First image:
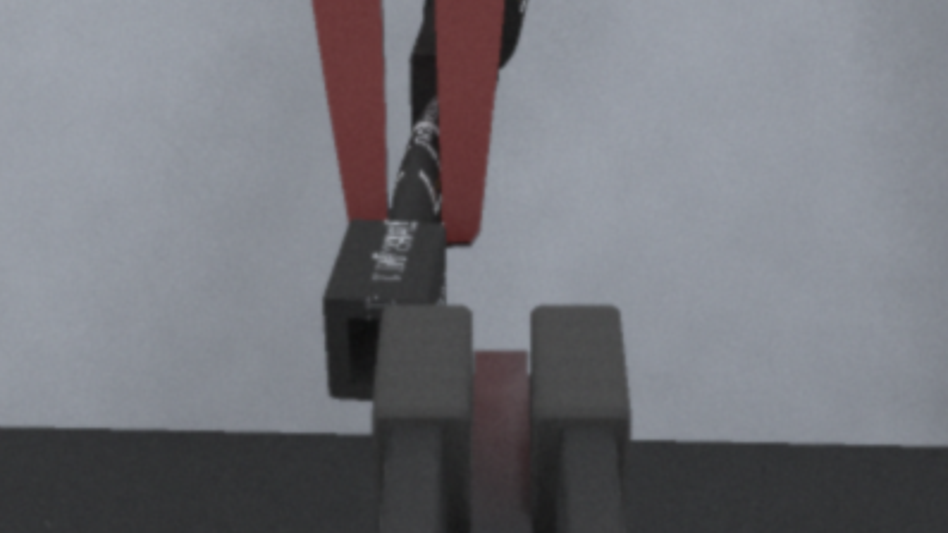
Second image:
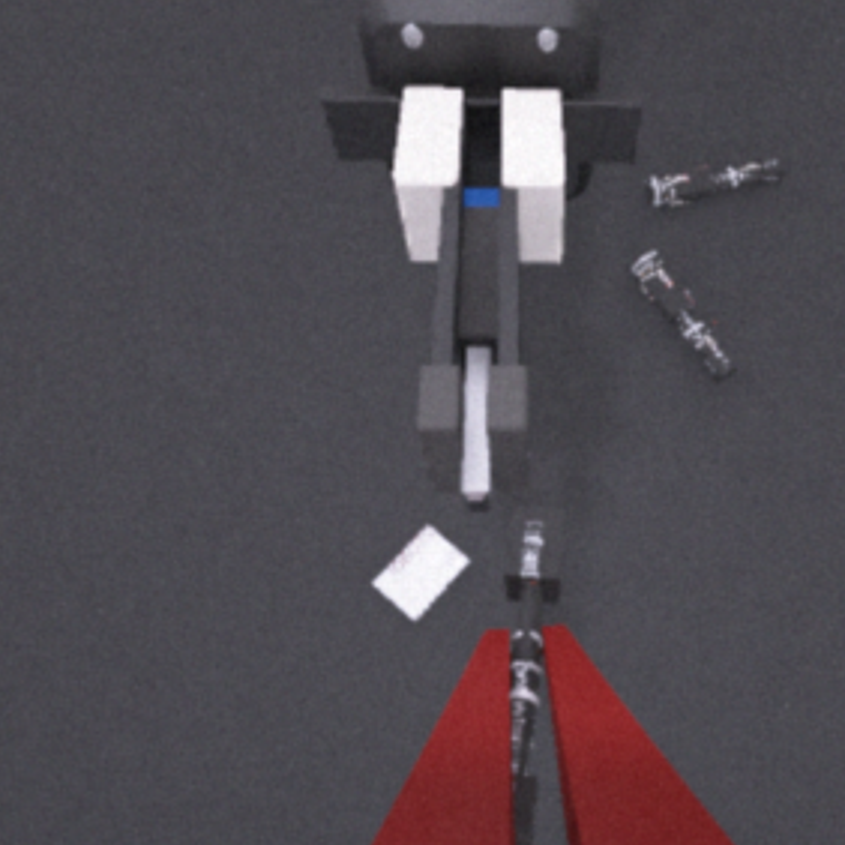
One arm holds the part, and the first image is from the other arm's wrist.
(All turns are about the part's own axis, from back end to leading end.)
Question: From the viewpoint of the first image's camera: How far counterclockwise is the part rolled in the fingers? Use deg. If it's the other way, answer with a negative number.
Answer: -1

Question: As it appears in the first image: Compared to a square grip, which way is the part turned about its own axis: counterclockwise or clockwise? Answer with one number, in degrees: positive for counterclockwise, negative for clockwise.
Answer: -1

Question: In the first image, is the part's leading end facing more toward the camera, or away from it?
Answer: toward
